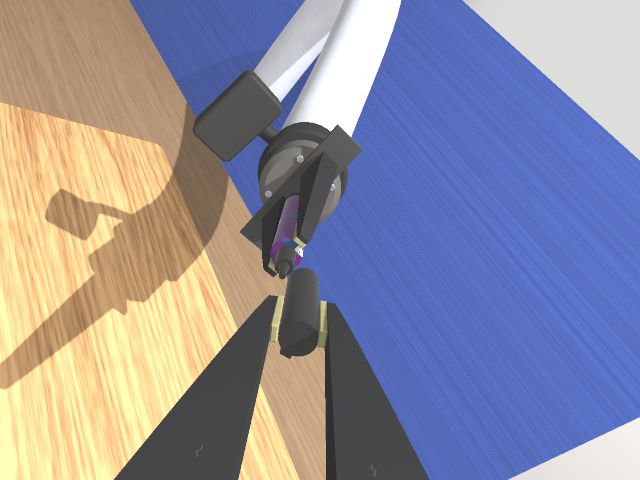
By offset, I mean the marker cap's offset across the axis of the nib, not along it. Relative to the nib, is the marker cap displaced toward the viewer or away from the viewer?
Away from the viewer
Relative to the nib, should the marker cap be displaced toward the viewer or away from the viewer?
Toward the viewer
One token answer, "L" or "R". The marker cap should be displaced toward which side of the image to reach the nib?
L
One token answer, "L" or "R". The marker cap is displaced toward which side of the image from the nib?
R
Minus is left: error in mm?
8.7 mm
